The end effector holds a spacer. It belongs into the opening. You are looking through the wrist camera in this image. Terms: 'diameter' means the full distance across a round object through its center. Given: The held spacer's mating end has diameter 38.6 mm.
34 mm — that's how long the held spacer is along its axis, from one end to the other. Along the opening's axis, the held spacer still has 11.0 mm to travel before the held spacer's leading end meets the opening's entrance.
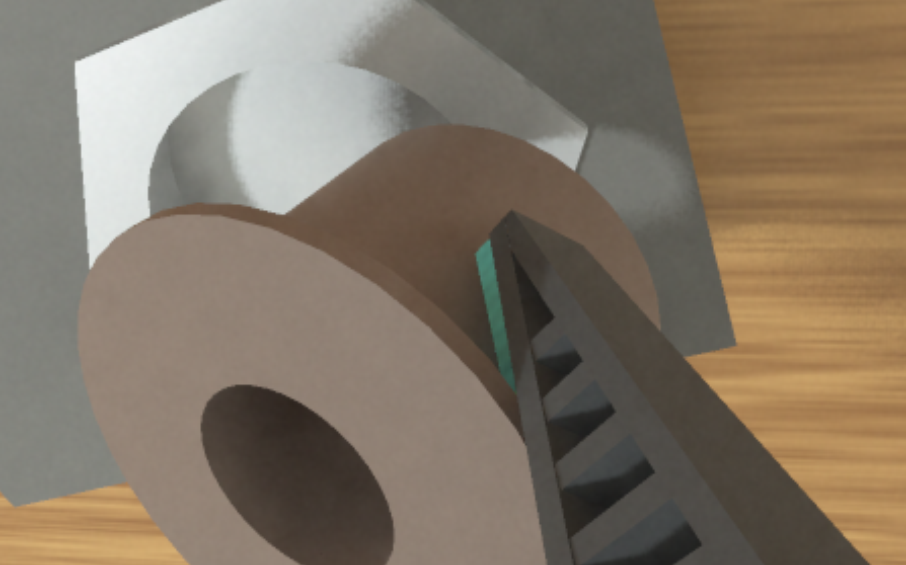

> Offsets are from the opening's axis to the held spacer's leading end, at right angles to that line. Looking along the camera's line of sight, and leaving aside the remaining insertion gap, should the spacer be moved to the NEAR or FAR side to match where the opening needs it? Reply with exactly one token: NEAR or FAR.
NEAR

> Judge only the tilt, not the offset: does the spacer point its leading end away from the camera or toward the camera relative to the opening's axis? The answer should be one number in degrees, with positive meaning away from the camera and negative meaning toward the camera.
3

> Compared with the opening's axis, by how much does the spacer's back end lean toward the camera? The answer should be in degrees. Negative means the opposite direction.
3

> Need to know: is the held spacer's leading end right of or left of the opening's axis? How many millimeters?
19.0 mm right

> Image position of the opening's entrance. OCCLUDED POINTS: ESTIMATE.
(314, 217)

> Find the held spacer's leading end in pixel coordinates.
(480, 295)

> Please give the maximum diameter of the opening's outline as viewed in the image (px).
340

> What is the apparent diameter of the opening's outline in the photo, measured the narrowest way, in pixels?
276

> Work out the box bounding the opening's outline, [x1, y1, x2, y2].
[149, 61, 486, 341]

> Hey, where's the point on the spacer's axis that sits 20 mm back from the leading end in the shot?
(378, 398)

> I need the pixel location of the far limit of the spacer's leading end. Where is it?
(458, 421)

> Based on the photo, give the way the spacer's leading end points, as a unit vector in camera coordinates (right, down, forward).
[0.60, -0.53, 0.60]

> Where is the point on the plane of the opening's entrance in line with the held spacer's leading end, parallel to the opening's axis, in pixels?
(479, 233)
